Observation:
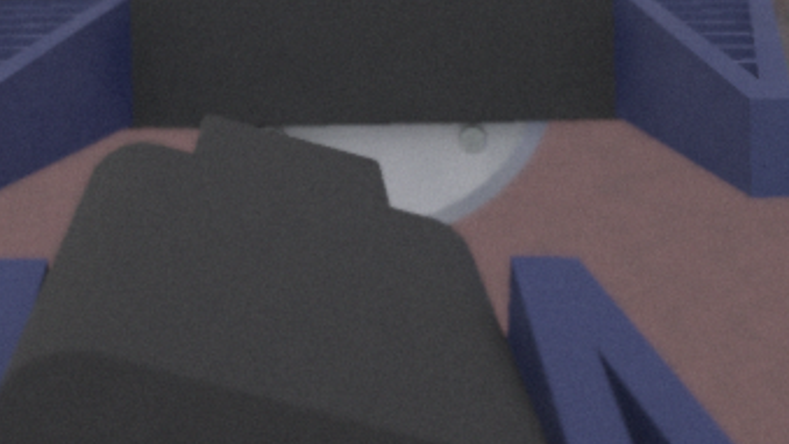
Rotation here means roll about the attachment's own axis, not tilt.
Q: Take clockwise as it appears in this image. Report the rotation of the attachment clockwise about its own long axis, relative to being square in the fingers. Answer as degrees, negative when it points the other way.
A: 15.8
